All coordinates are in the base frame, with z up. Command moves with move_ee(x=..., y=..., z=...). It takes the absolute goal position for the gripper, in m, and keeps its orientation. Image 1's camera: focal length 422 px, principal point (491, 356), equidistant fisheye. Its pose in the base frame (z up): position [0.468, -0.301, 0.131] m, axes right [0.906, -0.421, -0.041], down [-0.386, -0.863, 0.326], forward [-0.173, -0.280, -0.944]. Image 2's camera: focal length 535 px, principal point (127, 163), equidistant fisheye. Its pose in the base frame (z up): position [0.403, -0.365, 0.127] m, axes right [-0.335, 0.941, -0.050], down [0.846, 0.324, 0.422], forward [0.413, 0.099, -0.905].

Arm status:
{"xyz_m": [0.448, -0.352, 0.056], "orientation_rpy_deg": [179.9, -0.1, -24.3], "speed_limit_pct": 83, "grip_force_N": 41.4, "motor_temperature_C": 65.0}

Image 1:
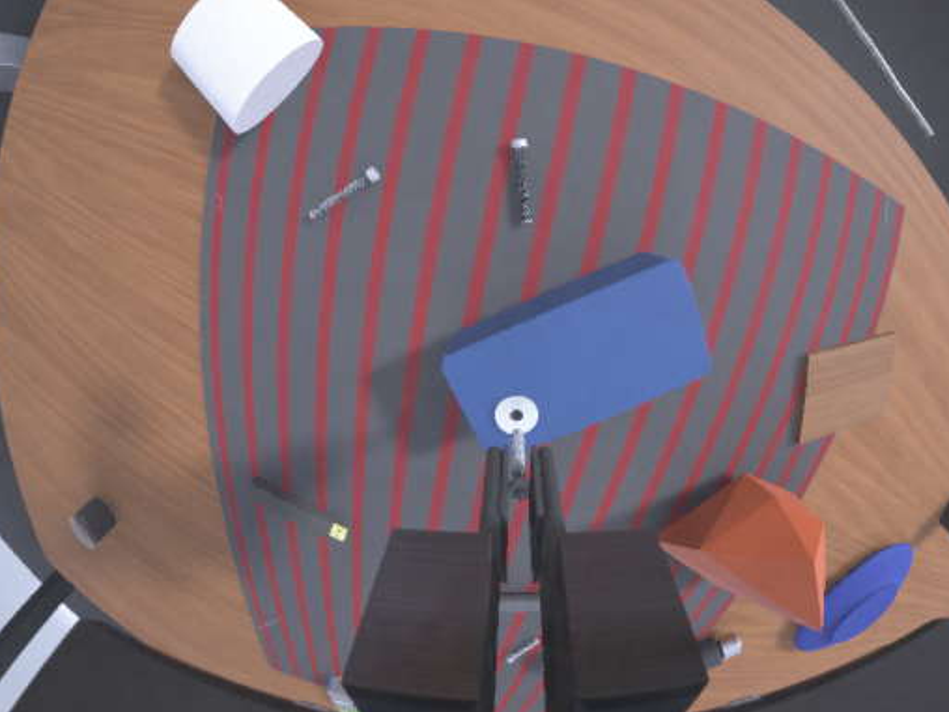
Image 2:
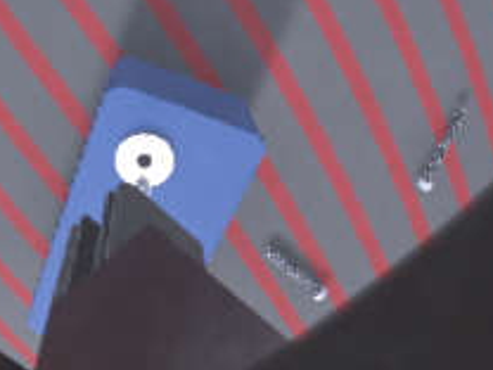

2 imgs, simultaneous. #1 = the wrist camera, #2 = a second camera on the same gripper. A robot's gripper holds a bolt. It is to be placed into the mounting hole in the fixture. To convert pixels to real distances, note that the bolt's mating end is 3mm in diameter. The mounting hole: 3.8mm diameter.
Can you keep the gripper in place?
move_ee(x=0.448, y=-0.352, z=0.056)

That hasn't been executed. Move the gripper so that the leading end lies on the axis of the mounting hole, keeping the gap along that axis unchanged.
move_ee(x=0.448, y=-0.352, z=0.056)
